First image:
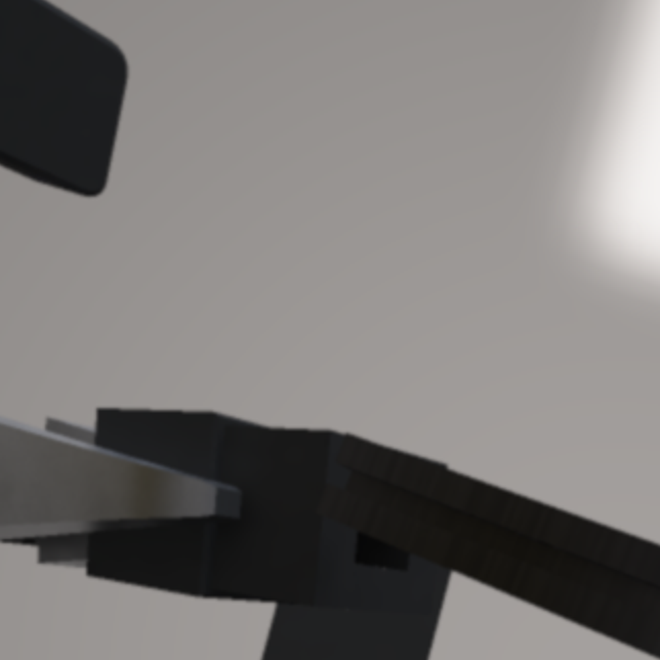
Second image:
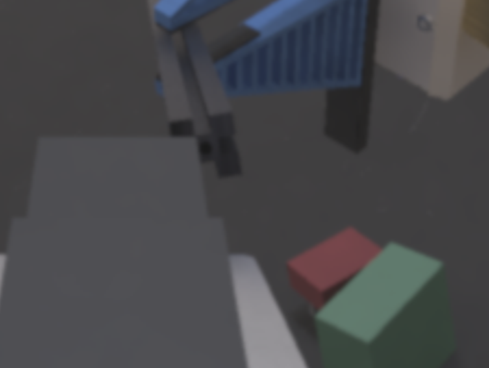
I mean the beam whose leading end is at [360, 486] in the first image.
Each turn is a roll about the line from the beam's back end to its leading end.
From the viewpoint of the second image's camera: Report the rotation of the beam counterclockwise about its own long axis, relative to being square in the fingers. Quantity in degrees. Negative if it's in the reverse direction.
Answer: 7
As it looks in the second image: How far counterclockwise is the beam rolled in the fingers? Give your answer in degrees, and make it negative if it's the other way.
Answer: 7
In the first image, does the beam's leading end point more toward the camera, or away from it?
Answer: away
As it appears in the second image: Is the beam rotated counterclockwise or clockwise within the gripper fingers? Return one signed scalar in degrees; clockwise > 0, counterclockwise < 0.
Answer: -7
